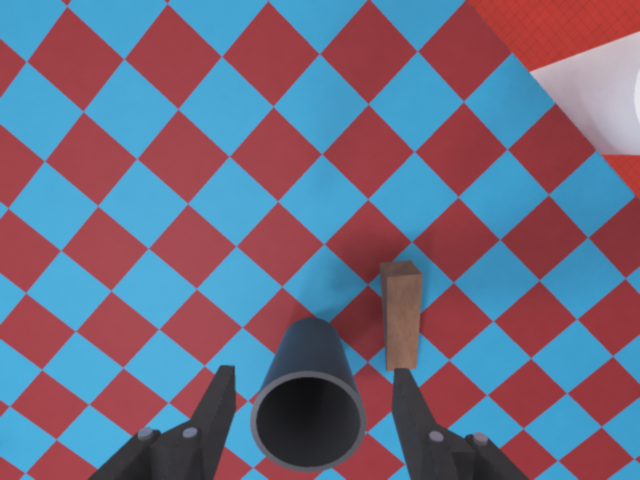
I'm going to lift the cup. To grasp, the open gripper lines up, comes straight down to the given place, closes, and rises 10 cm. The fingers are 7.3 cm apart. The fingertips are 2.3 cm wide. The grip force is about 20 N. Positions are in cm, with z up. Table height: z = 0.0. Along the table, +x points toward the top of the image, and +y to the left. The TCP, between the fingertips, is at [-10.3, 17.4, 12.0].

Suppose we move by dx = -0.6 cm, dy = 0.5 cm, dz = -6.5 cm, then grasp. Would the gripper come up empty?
Yes.

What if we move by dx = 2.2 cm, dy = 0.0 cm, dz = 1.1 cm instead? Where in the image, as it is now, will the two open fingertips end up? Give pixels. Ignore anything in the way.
[227, 357] and [399, 360]

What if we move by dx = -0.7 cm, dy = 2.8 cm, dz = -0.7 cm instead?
[181, 393] and [332, 395]
